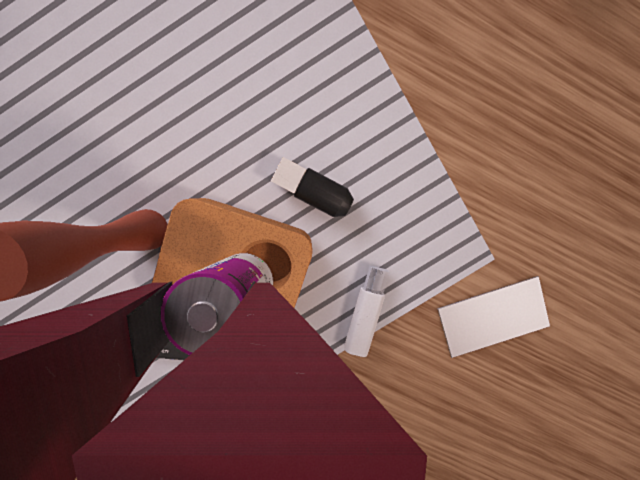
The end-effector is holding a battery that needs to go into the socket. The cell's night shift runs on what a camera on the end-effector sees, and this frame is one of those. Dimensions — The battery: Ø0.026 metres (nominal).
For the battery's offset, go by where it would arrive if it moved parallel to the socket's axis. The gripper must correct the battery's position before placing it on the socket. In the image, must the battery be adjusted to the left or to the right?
To the right

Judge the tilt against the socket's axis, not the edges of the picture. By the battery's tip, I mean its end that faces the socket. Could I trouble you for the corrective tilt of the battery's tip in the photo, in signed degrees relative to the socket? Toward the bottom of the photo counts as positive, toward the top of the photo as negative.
-4°

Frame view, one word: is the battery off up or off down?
up

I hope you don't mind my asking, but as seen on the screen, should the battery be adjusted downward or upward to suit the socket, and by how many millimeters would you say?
Downward, 1.9 mm

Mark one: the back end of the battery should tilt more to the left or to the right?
right

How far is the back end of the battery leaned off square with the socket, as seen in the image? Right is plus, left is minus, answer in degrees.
-2°

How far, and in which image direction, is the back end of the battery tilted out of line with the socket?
2° to the left
